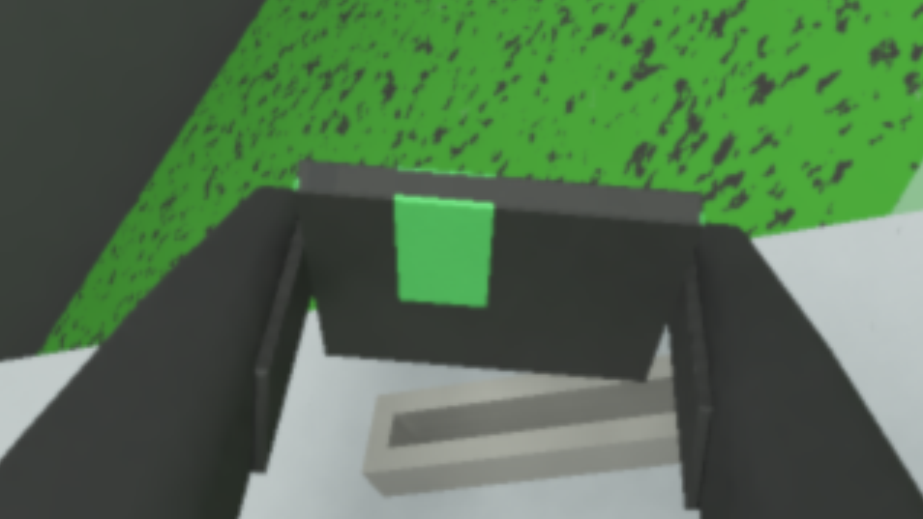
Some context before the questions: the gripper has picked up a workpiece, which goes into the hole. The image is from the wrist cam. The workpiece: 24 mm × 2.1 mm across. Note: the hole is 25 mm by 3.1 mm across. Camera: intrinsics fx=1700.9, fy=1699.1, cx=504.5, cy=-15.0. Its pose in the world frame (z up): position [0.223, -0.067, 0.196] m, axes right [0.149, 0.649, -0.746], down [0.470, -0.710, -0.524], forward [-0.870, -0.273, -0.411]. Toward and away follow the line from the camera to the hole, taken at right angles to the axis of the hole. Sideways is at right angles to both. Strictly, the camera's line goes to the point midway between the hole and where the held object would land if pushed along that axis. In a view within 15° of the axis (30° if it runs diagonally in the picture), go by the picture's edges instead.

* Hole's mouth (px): (530, 412)
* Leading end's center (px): (486, 356)
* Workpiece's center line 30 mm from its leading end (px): (498, 203)
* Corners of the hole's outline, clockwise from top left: (393, 413), (682, 375), (679, 411), (387, 448)
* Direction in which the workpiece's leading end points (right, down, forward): [-0.03, 0.49, 0.87]
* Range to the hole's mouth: 13.6 cm
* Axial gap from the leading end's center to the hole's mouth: 8.0 mm
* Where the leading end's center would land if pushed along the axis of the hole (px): (530, 410)
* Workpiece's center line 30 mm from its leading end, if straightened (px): (284, 108)

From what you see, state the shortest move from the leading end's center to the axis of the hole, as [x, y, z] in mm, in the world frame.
[0.1, -0.1, 0.0]

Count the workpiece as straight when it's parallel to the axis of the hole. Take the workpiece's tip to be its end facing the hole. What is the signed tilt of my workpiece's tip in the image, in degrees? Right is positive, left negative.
-12°

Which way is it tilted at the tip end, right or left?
left

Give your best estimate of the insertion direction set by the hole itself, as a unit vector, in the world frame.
[-0.16, -0.36, -0.92]

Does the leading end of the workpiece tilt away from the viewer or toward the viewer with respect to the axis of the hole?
Away

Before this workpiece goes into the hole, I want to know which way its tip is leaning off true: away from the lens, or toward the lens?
Away from the lens

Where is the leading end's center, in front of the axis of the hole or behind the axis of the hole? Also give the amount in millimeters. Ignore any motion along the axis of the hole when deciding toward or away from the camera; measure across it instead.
Behind, 0.1 mm

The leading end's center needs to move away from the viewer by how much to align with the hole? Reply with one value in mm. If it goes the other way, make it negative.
-0.1
